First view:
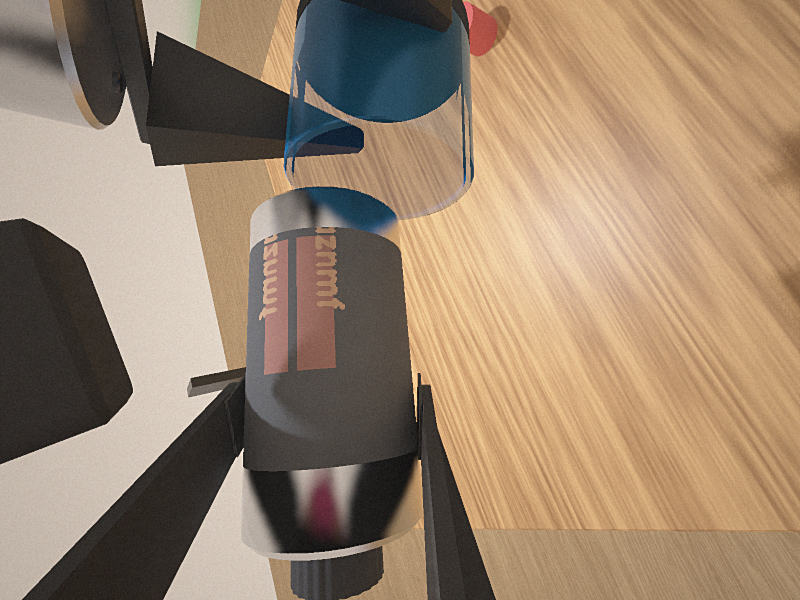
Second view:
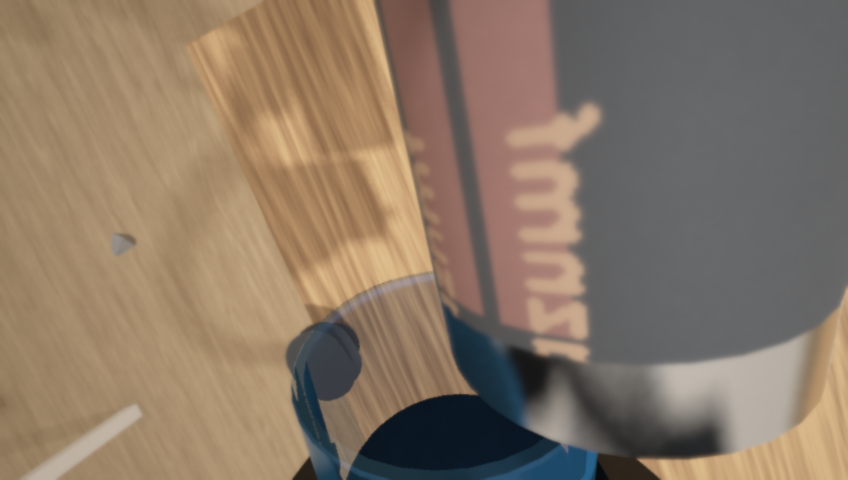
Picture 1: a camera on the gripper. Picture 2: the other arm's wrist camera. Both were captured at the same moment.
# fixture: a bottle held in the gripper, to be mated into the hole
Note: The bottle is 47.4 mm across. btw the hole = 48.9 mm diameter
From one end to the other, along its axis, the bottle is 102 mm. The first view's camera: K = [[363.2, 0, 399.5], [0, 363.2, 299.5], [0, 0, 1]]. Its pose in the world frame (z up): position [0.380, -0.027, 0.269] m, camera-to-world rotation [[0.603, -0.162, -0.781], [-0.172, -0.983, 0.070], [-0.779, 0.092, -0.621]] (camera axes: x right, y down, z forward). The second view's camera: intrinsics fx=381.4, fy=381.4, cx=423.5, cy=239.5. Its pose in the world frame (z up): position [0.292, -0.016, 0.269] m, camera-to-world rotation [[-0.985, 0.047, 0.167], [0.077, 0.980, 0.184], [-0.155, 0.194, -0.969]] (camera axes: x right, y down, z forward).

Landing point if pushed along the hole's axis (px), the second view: (601, 353)
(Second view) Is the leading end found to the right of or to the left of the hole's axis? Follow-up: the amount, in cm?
2.61 cm right
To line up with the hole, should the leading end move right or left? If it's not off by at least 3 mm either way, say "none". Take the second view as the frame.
Left
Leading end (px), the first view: (327, 223)
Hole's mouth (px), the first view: (380, 182)
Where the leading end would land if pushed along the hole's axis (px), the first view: (328, 210)
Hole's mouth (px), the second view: (442, 339)
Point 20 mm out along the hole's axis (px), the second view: (430, 238)
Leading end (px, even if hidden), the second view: (603, 330)
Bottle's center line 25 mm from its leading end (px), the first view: (329, 294)
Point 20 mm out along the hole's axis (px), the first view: (378, 248)
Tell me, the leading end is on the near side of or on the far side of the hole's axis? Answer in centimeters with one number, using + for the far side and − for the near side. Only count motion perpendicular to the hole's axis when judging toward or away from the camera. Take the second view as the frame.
-0.16
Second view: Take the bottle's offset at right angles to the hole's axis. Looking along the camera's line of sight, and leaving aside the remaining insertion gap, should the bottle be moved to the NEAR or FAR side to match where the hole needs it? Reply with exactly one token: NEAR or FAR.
FAR
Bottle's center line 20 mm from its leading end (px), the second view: (597, 208)
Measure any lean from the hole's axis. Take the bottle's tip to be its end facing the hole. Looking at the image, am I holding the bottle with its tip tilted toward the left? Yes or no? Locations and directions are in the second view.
No
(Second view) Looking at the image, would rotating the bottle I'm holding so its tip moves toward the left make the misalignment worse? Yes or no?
No
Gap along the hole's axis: 0.46 cm
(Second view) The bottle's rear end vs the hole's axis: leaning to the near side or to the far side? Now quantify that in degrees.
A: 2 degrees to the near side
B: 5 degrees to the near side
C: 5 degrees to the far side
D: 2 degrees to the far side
D
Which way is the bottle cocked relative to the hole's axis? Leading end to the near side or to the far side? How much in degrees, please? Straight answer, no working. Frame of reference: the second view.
2 degrees to the near side
